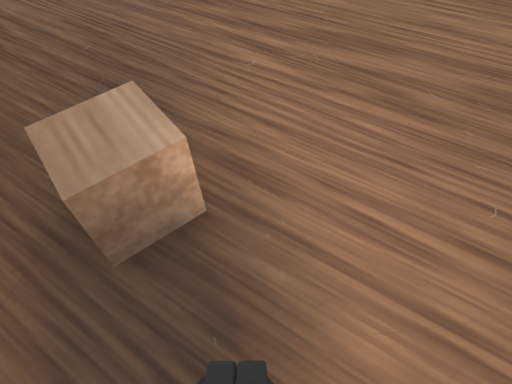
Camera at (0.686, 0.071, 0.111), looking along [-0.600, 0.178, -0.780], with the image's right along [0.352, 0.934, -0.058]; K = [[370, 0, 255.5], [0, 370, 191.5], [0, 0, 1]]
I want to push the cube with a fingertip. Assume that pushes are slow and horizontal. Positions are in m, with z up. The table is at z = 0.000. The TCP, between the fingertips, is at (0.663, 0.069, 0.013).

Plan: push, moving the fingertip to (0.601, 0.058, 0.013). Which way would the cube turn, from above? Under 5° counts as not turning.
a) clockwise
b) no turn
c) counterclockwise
b
